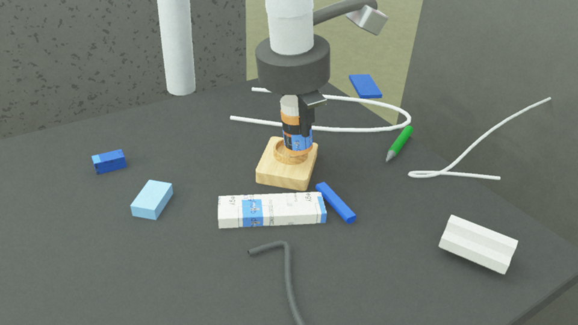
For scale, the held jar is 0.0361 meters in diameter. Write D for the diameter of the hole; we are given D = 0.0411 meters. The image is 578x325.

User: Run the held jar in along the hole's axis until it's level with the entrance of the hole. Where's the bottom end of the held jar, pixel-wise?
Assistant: [298, 155]

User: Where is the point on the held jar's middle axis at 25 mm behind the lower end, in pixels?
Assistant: [297, 131]

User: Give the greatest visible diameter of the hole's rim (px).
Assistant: 31

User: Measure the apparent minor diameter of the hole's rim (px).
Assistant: 18

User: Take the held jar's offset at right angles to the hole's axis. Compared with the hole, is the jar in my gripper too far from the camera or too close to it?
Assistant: It's too close to the camera.

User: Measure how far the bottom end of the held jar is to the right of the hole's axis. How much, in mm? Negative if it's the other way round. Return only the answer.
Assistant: 10.2

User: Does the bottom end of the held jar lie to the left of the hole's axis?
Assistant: no

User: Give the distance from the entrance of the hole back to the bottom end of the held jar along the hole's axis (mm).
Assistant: 11.8

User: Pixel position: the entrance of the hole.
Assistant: [291, 147]

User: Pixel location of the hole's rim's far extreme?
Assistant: [291, 138]

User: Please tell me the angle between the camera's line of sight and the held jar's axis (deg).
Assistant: 53.6

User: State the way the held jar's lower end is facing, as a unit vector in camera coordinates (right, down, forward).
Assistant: [0.08, 0.78, 0.62]

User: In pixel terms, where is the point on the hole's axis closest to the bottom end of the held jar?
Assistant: [291, 140]

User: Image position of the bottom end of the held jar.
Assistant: [298, 147]

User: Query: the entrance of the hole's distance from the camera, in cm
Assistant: 60.3 cm

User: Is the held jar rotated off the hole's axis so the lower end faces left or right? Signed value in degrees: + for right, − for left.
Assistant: 7.2
